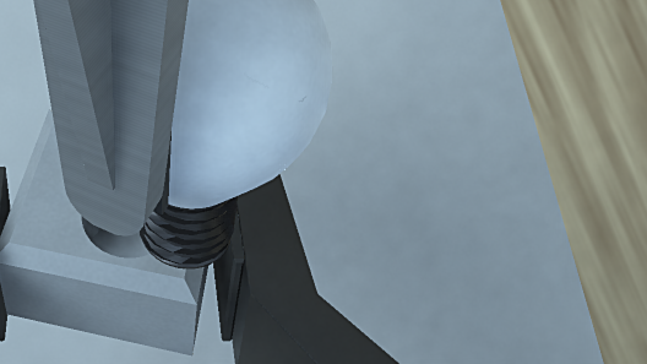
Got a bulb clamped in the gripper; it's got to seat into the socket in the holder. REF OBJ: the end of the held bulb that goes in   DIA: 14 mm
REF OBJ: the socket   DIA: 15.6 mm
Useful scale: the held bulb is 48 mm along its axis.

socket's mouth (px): [129, 214]
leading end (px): [185, 231]
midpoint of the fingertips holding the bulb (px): [188, 105]
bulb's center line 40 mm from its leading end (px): [200, 17]
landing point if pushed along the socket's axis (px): [184, 258]
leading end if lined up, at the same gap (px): [128, 187]

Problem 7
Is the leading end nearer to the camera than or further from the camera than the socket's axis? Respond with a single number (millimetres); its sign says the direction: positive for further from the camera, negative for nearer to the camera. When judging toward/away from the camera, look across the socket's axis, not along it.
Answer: -7.5

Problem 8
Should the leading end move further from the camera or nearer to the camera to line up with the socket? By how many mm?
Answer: further, 7.5 mm

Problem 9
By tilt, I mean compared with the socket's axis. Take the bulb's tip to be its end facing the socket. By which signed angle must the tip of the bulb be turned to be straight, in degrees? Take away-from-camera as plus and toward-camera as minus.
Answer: +6.5°

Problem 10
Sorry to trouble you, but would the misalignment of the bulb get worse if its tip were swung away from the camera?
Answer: No
